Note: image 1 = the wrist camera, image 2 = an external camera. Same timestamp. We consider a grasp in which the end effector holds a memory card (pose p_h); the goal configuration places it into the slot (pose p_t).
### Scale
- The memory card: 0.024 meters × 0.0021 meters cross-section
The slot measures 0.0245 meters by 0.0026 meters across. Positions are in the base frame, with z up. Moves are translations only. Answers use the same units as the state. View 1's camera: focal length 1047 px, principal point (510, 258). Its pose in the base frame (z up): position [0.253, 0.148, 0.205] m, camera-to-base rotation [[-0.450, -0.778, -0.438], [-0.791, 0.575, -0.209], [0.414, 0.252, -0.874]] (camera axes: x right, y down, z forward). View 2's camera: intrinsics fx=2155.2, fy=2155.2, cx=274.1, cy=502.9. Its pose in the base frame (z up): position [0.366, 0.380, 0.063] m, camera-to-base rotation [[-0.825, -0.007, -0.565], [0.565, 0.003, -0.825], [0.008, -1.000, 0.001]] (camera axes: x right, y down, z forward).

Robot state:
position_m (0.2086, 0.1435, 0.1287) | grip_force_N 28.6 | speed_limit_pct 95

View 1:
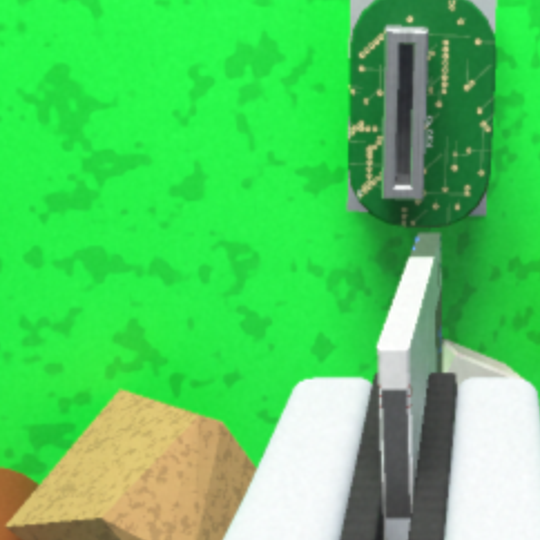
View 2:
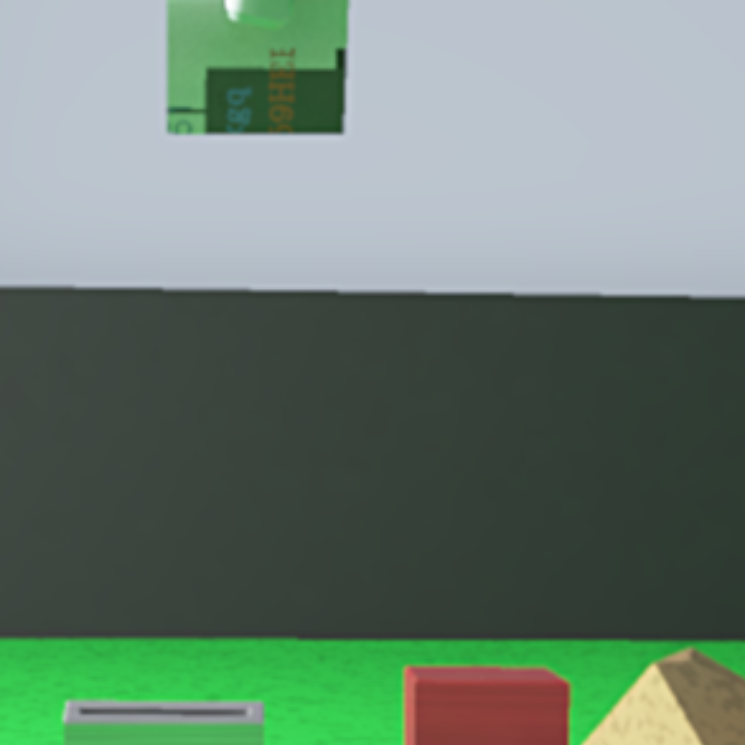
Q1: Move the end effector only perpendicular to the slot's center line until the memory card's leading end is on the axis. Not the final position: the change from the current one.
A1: (0.0119, -0.0042, -0.0010)

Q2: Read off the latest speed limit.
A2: 95%

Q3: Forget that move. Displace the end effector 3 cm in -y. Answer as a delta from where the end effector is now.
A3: (0.0000, -0.0300, 0.0000)
